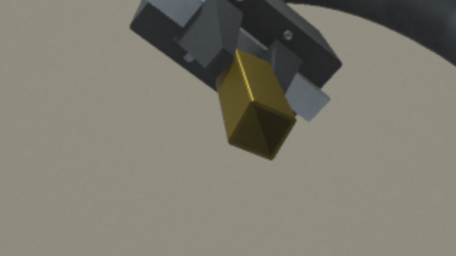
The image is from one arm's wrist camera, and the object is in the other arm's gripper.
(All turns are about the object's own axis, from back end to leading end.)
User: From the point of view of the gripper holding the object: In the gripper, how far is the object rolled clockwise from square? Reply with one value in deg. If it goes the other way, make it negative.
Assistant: 12.2
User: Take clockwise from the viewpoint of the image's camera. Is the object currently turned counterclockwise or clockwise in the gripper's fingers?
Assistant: counterclockwise
